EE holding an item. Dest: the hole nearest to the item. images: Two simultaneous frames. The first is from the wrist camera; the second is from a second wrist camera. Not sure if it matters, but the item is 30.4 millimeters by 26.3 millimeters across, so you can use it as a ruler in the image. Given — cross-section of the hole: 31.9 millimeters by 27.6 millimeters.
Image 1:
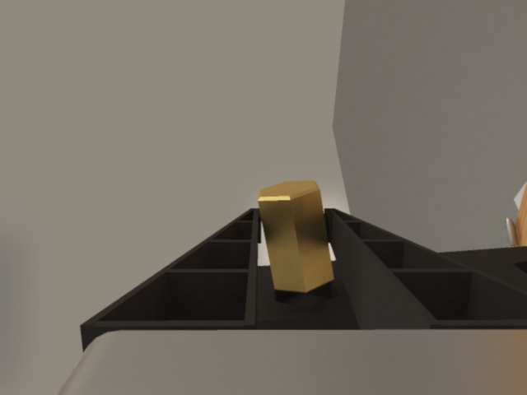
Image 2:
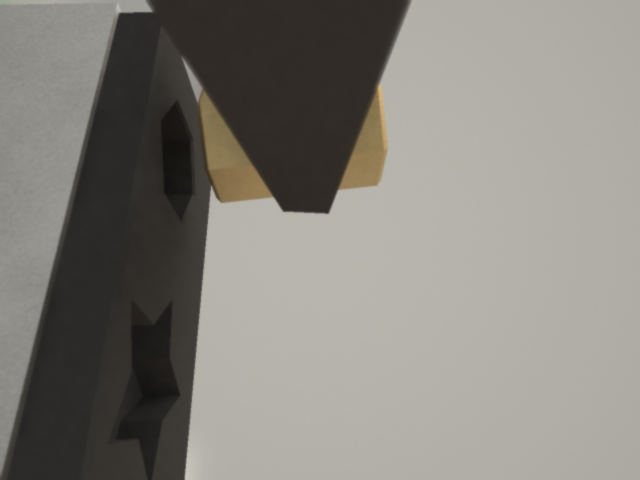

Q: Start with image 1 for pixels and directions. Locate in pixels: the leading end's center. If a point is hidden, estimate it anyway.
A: [302, 279]
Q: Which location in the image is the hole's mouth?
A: [304, 290]
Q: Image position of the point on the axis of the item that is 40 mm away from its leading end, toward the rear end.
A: [288, 195]
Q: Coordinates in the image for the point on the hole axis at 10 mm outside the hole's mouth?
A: [303, 271]
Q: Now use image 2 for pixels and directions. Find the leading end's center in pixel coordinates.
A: [209, 144]
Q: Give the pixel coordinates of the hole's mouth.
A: [180, 162]
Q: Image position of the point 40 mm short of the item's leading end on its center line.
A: [363, 128]
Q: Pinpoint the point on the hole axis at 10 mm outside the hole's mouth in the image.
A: [217, 162]
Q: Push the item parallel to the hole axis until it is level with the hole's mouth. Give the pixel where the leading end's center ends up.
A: [174, 145]
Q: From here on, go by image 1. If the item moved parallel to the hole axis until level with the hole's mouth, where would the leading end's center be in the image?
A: [304, 296]
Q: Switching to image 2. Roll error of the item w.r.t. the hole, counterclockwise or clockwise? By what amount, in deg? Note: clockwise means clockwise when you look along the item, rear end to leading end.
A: 0°
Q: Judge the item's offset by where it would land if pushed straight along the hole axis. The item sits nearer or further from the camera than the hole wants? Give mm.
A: Nearer, 4.5 mm.
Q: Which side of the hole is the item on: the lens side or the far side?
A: the lens side
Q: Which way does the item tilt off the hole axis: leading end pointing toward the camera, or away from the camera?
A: Toward
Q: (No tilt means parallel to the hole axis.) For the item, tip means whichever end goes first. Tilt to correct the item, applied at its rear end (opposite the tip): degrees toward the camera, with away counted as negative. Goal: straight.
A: 3°
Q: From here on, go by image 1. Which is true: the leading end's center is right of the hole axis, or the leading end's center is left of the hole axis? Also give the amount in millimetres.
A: Left, 0.5 mm
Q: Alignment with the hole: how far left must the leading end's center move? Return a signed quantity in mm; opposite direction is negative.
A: -0.5
